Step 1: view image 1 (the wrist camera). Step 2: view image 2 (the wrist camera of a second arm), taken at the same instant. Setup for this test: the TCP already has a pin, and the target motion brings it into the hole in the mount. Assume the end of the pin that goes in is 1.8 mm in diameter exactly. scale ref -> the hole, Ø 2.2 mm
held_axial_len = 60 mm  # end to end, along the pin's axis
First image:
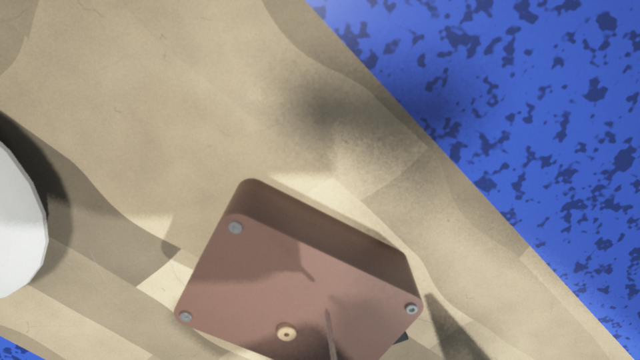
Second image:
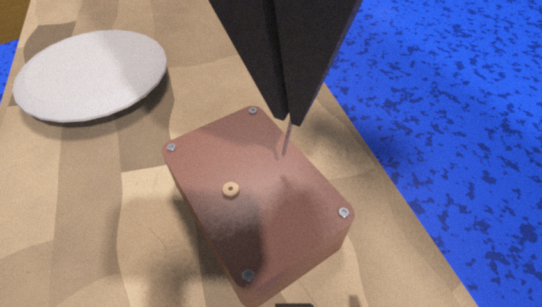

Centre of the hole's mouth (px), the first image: (286, 334)
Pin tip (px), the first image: (326, 308)
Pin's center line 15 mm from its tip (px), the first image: (331, 340)
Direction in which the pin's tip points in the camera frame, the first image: [-0.09, -0.34, 0.94]
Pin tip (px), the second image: (282, 157)
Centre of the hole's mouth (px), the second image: (230, 188)
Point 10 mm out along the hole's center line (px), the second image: (228, 175)
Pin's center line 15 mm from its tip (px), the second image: (288, 134)
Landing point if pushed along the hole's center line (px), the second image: (282, 166)
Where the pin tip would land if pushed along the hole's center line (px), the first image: (325, 293)

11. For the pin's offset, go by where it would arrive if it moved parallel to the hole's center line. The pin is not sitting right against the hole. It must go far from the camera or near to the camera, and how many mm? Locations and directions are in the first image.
Far from the camera, by 22.3 mm.

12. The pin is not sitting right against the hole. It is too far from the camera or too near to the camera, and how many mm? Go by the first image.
Too near to the camera, by 22.3 mm.

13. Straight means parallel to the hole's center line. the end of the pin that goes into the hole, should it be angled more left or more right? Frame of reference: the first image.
right

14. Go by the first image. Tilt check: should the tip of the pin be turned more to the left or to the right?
right

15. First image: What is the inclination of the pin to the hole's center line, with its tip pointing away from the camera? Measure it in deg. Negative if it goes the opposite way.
+5

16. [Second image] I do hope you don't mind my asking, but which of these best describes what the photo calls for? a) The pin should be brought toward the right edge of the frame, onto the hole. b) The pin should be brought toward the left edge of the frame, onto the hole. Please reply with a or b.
b

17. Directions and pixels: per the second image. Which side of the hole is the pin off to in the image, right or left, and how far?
Right, 24.6 mm
